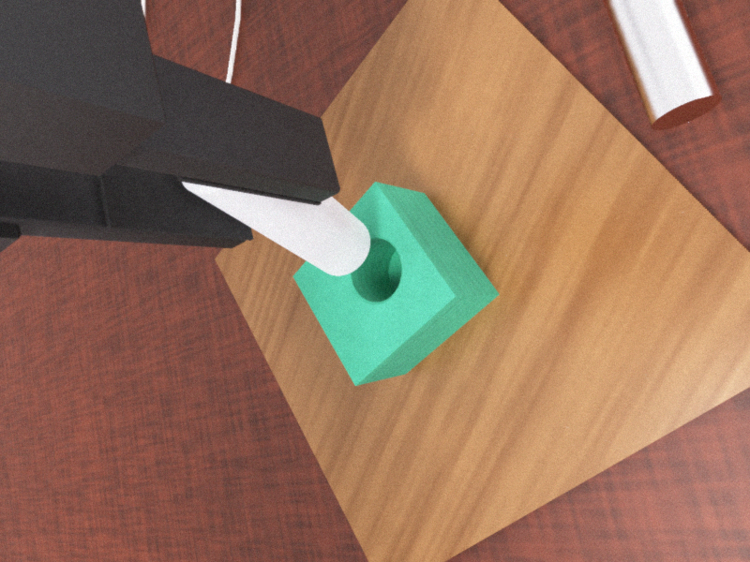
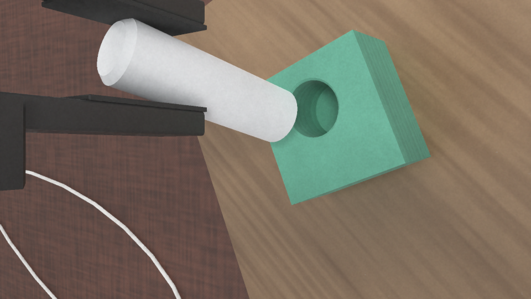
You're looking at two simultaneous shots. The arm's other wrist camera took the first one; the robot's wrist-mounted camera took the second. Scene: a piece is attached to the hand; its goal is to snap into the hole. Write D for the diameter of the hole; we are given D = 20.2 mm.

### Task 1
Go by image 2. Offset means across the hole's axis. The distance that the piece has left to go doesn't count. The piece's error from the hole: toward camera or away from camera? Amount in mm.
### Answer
Away from camera, 7.7 mm.

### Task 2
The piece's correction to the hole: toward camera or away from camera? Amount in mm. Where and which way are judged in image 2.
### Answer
Toward camera, 7.7 mm.

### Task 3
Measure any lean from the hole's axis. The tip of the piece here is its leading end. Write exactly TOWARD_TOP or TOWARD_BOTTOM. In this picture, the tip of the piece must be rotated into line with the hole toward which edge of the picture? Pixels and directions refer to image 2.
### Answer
TOWARD_TOP

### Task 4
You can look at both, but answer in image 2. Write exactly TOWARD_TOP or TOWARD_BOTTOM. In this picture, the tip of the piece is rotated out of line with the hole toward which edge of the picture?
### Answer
TOWARD_BOTTOM

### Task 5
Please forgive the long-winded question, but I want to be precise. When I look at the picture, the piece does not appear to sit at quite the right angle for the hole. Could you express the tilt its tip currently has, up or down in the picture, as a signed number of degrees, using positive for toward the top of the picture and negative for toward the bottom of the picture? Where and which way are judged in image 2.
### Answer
-16°

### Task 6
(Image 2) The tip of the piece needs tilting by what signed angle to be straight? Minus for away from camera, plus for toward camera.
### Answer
-13°

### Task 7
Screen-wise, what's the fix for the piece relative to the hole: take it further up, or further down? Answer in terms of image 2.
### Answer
Take it further up on the screen.

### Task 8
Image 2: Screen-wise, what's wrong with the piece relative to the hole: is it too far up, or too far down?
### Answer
It's too far down on the screen.
